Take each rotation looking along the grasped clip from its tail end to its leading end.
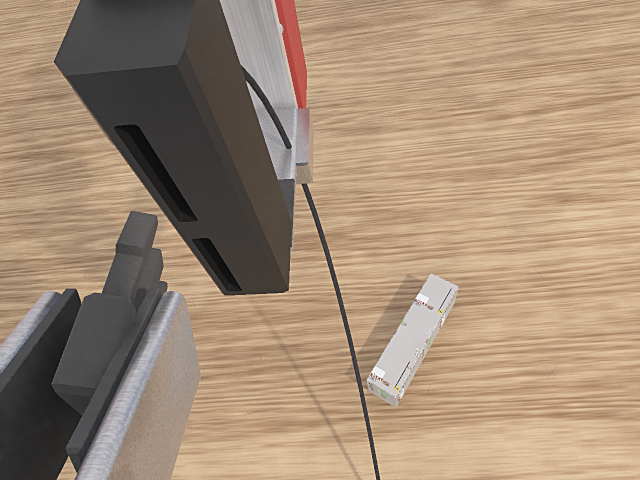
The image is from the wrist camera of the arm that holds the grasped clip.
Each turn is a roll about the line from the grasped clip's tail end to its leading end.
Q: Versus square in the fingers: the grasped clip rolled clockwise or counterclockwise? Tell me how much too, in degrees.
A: Clockwise, 13°

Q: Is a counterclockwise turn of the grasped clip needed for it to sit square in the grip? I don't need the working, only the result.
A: Yes
